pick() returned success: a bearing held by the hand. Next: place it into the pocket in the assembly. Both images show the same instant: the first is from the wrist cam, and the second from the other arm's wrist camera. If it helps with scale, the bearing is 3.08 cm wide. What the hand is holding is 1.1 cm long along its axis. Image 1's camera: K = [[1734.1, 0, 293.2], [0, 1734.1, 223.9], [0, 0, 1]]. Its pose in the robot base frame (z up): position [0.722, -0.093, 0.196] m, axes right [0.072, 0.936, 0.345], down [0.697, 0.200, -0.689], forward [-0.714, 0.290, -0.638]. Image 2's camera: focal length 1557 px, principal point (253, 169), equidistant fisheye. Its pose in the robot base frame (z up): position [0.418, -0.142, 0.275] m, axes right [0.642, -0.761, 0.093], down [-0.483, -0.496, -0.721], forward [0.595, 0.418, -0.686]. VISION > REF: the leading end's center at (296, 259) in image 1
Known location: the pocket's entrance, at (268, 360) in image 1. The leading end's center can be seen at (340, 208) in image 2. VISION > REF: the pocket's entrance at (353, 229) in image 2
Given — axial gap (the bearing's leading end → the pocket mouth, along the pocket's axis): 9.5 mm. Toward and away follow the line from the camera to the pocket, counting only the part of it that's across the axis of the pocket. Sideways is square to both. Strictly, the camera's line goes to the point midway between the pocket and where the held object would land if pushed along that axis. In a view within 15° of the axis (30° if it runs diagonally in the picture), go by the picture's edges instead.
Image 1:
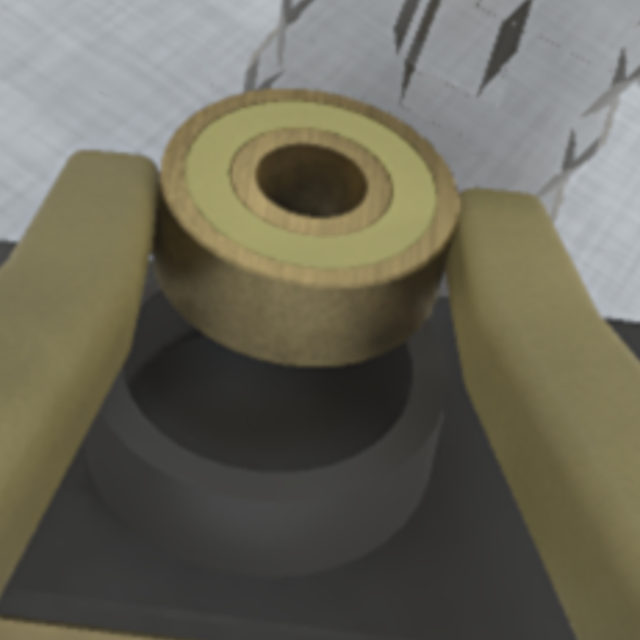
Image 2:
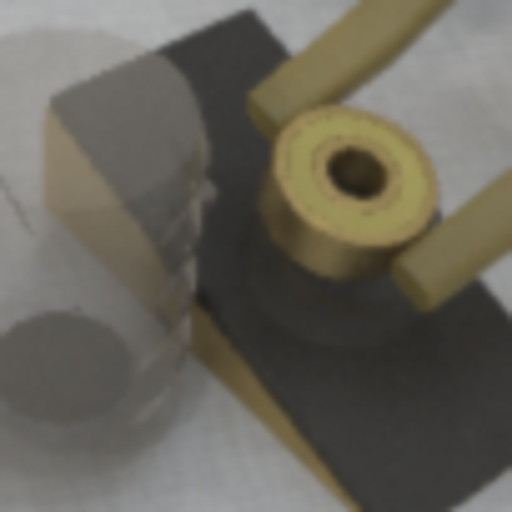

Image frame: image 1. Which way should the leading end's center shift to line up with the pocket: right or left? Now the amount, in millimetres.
1.6 mm left
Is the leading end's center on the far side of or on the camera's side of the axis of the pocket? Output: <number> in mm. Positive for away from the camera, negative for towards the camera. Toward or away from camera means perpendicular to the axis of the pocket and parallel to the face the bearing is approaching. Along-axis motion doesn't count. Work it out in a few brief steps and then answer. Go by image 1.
Image 1: leading end at (296, 259), pocket at (268, 360)
Image 2: leading end at (340, 208), pocket at (353, 229)
Let g be the gap along the axis, d the offset away from image 1's camera, and s the offset to the right in image 1
s ≈ 1.6 mm
In image 1 it looks 10.9 mm out along the axis: 0.7 g + 0.72 d = 10.9
In image 2 it looks 2.0 mm out along the axis: 0.6 g - 0.73 d + 0.33 s = 2.0
Solving: g = 9.6 mm, d = 5.8 mm
So: 5.8
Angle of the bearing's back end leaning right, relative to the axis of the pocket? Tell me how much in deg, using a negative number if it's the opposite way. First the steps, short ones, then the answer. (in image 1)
Leading end at (296, 259)
10 mm back along its center line: (310, 188)
If it were straight, that would be at (305, 187)
The difference has a component of 4.6 px right
At about 9.8 px/mm, that's 4.6 / 9.8 = 0.5 mm
Its back end leans asin(0.5 / 10) = 3° that way, so its leading end points left
So: 3
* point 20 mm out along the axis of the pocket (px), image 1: (285, 220)
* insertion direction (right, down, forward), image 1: [-0.09, 0.75, 0.66]
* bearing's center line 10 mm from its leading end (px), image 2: (355, 176)
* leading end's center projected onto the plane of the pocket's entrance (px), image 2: (325, 235)
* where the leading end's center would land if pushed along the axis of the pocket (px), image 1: (288, 323)
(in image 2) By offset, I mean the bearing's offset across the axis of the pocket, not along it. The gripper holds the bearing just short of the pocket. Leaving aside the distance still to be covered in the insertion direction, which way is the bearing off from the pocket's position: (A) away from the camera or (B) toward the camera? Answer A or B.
B
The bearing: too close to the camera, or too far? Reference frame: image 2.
Too close
